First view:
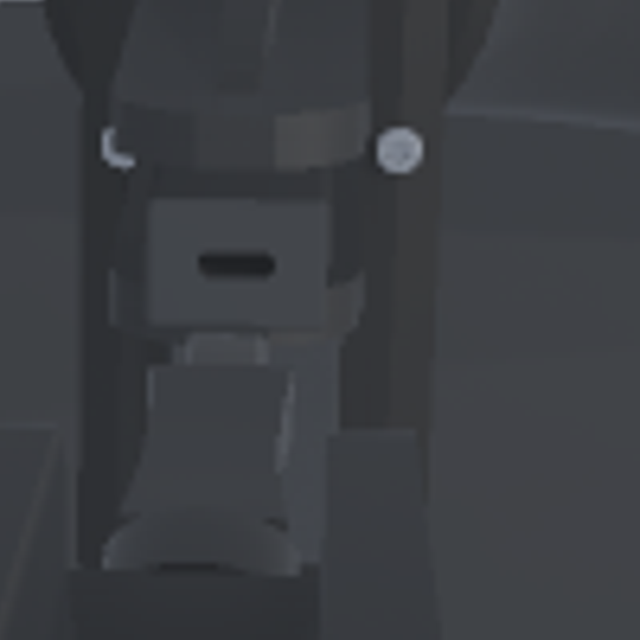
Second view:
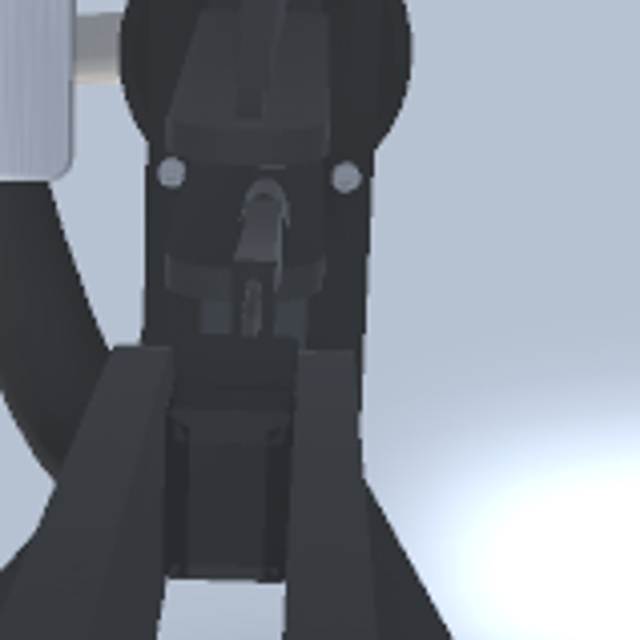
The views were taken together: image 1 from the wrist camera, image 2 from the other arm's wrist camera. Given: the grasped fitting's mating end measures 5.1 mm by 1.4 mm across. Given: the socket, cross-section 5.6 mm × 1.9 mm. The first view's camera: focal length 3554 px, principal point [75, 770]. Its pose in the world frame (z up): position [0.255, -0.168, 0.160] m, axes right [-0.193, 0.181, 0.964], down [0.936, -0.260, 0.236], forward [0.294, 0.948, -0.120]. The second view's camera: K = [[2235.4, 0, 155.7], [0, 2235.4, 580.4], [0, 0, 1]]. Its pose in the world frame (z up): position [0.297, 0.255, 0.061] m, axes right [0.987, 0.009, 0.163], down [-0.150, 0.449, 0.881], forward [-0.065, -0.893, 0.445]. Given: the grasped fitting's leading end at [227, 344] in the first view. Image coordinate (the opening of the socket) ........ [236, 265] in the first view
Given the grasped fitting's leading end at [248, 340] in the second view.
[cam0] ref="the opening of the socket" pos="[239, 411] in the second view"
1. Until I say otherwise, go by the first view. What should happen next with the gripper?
It's lined up and straight, so guide it straight in.
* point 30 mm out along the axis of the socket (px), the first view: [224, 366]
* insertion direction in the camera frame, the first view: [0.07, -0.35, 0.94]
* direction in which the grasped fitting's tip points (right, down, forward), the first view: [0.07, -0.35, 0.94]
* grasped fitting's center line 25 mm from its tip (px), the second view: [256, 282]
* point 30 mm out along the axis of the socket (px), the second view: [251, 325]
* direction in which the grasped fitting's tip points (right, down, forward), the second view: [-0.07, 0.34, -0.94]
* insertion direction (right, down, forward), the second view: [-0.07, 0.34, -0.94]
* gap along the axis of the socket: 24.4 mm
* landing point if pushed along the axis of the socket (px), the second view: [238, 411]
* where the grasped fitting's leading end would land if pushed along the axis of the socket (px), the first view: [236, 264]
